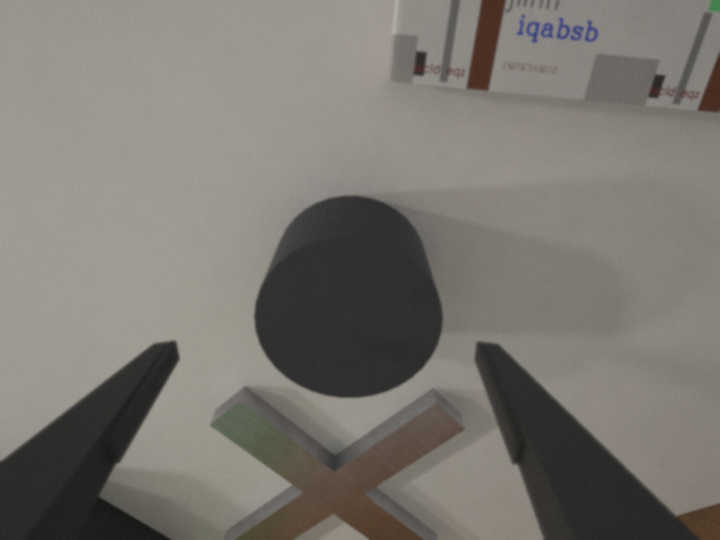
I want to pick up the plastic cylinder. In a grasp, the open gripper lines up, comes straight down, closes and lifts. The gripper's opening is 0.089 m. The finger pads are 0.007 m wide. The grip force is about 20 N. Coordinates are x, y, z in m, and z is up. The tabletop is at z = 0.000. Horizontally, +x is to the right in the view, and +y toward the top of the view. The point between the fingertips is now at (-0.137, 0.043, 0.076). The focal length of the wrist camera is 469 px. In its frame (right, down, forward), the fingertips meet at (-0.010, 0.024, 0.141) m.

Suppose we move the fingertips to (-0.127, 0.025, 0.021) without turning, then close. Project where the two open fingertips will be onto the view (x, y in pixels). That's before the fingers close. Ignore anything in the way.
(255, 307) and (465, 307)

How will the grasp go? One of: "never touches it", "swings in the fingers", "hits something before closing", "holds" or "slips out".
holds

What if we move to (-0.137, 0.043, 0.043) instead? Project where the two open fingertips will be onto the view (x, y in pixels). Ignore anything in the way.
(211, 295) and (454, 296)

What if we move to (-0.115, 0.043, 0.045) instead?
(268, 299) and (516, 299)

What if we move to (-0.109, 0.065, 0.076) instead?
(266, 282) and (584, 283)

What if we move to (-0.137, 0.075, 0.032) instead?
(207, 201) and (457, 202)
